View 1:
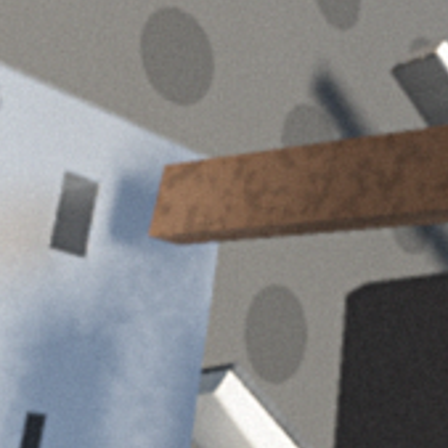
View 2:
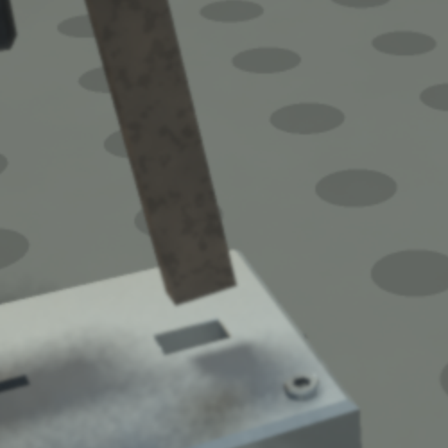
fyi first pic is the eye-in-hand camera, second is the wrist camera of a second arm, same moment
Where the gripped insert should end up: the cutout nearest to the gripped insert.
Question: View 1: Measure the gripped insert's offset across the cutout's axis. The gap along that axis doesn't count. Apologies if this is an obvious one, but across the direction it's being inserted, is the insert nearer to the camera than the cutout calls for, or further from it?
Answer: further
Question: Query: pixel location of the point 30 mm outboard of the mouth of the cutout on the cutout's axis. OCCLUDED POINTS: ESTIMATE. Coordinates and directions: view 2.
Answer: (164, 135)
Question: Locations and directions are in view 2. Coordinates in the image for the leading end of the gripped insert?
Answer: (201, 289)
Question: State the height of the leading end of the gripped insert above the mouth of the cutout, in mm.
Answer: 9.8
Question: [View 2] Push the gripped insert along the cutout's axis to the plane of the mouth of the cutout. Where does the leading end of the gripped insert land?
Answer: (209, 350)
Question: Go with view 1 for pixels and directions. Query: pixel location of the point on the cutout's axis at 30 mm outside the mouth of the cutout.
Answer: (290, 174)
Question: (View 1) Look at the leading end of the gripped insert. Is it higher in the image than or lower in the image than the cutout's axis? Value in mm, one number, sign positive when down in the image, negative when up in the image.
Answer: 0.9
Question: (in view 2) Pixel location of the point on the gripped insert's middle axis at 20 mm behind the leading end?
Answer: (165, 148)
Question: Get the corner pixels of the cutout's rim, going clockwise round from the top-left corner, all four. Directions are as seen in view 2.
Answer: (153, 335), (218, 318), (230, 336), (165, 354)
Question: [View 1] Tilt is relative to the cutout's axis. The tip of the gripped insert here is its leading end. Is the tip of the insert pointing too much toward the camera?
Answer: No
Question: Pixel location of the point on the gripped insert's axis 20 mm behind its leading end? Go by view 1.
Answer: (302, 190)
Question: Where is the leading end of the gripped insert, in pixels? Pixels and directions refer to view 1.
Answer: (171, 205)
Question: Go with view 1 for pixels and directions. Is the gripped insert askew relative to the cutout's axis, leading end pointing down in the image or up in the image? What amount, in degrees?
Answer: 2.7° up
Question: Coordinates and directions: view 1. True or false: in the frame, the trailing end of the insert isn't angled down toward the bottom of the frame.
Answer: False
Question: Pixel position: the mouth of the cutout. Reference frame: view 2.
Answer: (192, 336)
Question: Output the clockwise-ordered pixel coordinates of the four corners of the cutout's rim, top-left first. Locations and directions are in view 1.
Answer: (66, 169), (101, 183), (86, 258), (50, 247)
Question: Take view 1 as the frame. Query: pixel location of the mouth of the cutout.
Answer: (76, 214)
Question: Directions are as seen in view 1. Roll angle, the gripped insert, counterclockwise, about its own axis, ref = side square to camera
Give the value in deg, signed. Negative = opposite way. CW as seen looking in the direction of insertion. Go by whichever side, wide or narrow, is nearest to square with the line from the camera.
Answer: -20.7
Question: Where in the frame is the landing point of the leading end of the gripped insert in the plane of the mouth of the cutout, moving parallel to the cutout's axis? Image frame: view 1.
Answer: (107, 216)
